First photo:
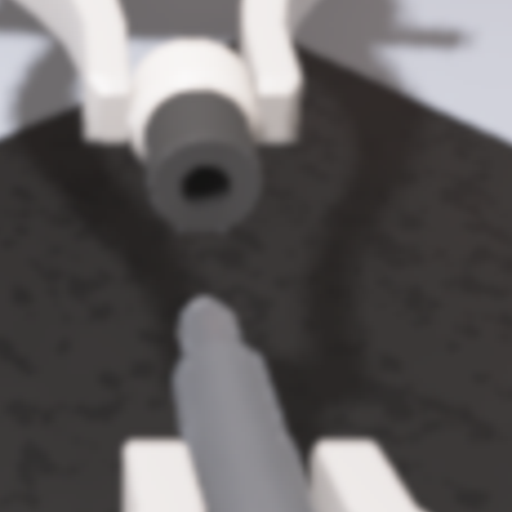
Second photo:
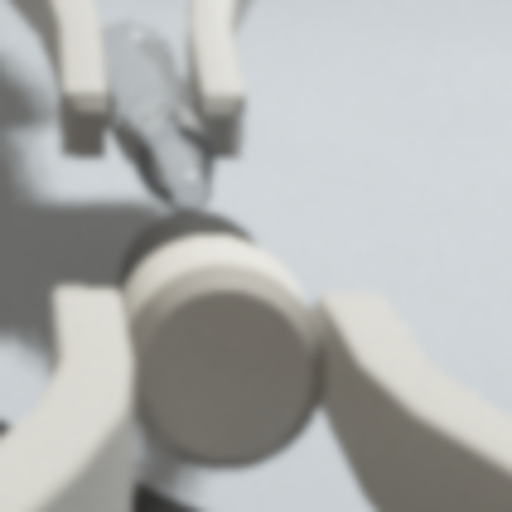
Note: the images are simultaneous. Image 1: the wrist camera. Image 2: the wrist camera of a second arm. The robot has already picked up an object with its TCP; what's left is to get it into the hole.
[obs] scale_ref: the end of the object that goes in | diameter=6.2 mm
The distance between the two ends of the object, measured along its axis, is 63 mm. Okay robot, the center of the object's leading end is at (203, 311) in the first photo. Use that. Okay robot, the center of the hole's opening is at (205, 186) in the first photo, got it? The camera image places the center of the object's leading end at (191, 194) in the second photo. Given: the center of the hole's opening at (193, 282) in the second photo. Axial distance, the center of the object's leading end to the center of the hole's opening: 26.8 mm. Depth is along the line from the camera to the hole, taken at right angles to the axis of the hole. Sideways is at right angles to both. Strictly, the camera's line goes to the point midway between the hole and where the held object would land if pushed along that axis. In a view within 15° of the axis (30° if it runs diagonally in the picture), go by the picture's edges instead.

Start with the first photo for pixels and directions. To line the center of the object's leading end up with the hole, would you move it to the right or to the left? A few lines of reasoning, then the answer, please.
Tip at (203, 311), hole at (205, 186)
Gap along the axis ≈ 26.8 mm
Pushed straight in, it lands at (183, 177)
Its miss has a component of 20.6 px to the left
Scale that way ≈ 7.88 px/mm
Offset = 20.6 / 7.88 = 2.6 mm
So: right
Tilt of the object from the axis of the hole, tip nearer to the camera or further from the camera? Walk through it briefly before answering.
If it were straight, the object would be seen about 38° from end-on
It's seen about 36° from end-on
Its rear end leans 38 - 36 = 2° nearer to the camera, so its tip points further from the camera
So: further
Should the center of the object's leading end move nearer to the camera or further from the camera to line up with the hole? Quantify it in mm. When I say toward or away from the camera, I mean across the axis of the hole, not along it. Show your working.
The first photo: tip at (203, 311), hole at (205, 186)
The second photo: tip at (191, 194), hole at (193, 282)
Let g be the gap along the axis, d the offset away from the first photo's camera, and s the offset to the right in the first photo
s ≈ -2.6 mm
In the first photo it looks 13.3 mm out along the axis: 0.56 g + 0.83 d + 0.01 s = 13.3
In the second photo it looks 9.0 mm out along the axis: 0.32 g - 0.81 d + 0.48 s = 9.0
Solving: g = 26.8 mm, d = -2.1 mm
So: 2.1 mm further
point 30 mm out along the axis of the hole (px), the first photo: (232, 340)
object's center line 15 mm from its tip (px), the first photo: (224, 399)
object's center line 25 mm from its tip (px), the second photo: (159, 133)
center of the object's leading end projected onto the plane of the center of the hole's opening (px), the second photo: (223, 268)
